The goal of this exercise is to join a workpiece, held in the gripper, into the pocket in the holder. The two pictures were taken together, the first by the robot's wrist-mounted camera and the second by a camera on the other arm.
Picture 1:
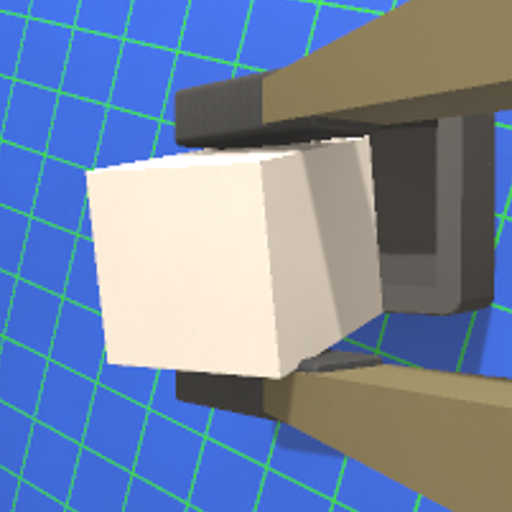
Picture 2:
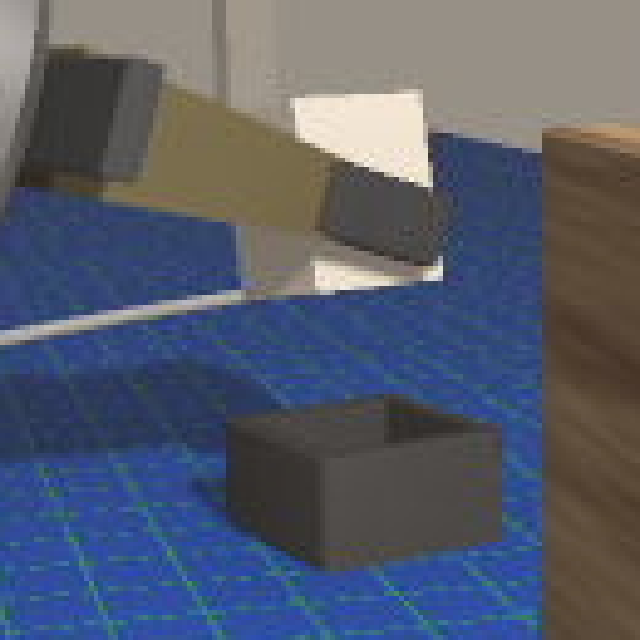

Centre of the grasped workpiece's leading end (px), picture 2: (341, 290)
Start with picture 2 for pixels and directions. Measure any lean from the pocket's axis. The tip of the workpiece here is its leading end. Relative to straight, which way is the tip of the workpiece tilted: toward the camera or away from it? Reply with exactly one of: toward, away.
toward
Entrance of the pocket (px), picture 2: (360, 423)
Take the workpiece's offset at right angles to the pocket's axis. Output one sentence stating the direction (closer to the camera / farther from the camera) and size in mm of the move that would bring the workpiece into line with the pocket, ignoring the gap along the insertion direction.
Move it 3.6 mm closer to the camera.
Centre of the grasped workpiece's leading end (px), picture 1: (296, 226)
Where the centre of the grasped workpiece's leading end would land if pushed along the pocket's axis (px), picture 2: (344, 419)
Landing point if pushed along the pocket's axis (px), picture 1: (358, 228)
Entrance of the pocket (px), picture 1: (354, 203)
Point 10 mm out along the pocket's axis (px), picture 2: (359, 373)
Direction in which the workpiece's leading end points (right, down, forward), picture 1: [0.55, -0.16, 0.82]
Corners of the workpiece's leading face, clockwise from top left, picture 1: (215, 147), (369, 136), (383, 312), (231, 306)
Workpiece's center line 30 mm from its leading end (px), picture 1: (202, 261)
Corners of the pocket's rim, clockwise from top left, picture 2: (248, 419), (385, 398), (475, 428), (332, 452)
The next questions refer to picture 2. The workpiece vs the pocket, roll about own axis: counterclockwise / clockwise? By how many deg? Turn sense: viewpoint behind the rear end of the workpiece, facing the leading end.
Counterclockwise, 1 degree
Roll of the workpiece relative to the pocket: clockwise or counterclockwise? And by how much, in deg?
Counterclockwise, 1 degree
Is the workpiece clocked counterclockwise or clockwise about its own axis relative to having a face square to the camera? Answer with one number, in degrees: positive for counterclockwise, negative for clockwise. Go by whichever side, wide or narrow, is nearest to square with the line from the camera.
+32
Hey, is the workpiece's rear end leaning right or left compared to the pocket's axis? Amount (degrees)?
Left, 6 degrees
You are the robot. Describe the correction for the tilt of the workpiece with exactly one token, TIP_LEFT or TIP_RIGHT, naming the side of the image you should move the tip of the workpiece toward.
TIP_LEFT
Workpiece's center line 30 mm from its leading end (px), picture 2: (323, 137)
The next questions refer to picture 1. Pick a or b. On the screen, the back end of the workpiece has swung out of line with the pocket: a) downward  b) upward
a
